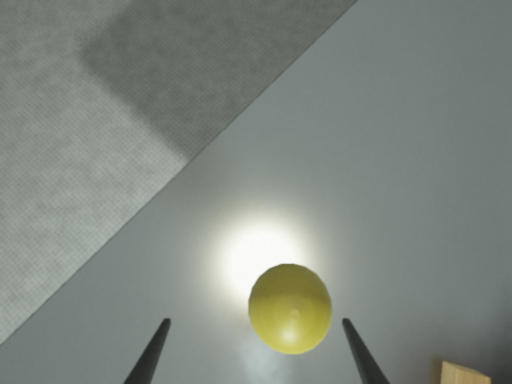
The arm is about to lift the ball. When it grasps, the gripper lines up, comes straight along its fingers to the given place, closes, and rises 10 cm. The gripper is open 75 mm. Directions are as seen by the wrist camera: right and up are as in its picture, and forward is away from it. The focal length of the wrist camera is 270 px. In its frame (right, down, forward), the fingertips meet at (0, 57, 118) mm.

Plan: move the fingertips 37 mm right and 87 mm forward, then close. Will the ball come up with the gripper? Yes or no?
No

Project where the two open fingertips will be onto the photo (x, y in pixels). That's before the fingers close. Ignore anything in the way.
(255, 266) and (353, 266)

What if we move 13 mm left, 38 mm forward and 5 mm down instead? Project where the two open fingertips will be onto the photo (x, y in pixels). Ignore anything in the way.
(169, 298) and (298, 298)

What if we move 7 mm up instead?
(170, 305) and (342, 305)

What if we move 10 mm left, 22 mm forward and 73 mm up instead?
(165, 161) and (309, 161)
